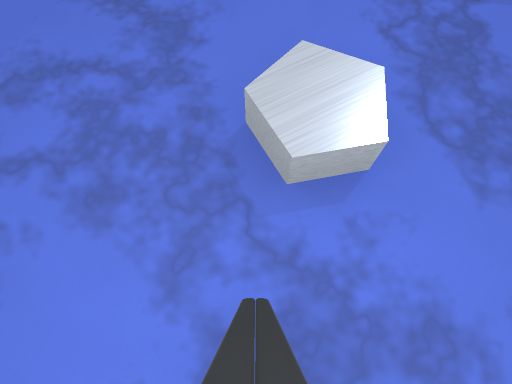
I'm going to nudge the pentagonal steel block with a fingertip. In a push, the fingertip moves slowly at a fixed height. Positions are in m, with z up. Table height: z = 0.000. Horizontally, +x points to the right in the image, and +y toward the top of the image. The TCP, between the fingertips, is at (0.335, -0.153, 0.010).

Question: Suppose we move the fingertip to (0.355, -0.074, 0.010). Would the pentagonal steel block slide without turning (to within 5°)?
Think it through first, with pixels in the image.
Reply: The push goes from (255, 304) to (300, 117).
In the image, it goes mostly up.
The center of mass is at (317, 113).
The push's line passes left of the center of mass.
Pushing up, left of the center of mass, turns it clockwise.
Answer: No
